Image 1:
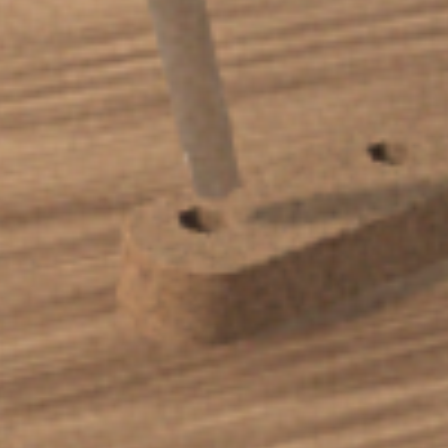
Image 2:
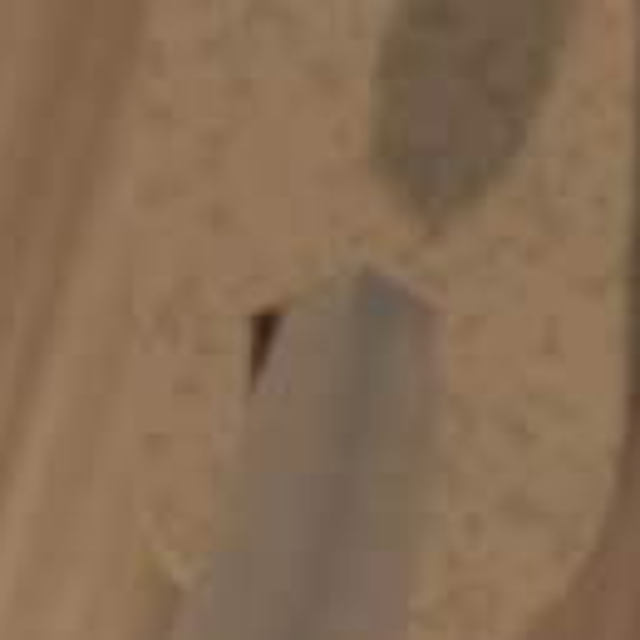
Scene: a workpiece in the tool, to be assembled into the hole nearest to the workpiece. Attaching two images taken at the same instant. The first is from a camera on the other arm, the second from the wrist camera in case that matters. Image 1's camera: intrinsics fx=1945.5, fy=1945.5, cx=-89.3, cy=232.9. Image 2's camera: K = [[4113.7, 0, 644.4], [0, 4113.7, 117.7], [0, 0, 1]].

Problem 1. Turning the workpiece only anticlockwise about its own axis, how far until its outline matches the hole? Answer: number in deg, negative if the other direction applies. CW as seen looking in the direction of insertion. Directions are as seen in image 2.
-2.6
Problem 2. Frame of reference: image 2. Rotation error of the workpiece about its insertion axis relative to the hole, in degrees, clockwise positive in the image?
-2.6
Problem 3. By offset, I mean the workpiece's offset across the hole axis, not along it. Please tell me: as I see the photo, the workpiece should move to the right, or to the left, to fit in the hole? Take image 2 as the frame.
To the left
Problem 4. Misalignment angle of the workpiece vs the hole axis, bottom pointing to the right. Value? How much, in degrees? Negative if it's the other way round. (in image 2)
0.8
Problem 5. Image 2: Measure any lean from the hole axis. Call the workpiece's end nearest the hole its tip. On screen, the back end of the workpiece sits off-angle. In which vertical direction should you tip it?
Up
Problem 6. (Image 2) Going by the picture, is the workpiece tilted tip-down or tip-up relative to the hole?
tip-up
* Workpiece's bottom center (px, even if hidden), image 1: [216, 185]
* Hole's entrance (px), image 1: [202, 220]
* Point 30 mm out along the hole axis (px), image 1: [224, 51]
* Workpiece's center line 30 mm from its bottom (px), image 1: [184, 39]
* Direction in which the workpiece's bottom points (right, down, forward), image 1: [0.26, 0.70, 0.66]
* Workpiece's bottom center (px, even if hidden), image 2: [364, 348]
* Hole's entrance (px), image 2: [330, 364]
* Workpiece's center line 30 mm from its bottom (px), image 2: [312, 555]
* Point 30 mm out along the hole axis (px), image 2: [285, 298]
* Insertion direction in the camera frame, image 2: [-0.02, 0.15, 0.99]
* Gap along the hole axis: 7.4 mm
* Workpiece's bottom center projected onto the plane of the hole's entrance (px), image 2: [372, 362]
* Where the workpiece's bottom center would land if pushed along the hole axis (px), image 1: [211, 225]
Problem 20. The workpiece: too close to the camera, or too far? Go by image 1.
Too close
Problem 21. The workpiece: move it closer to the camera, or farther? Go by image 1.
Farther
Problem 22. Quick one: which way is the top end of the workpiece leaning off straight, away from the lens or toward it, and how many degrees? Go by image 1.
Toward the lens, 15.0°
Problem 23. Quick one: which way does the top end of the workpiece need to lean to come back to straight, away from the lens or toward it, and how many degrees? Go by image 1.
Away from the lens, 15.0°
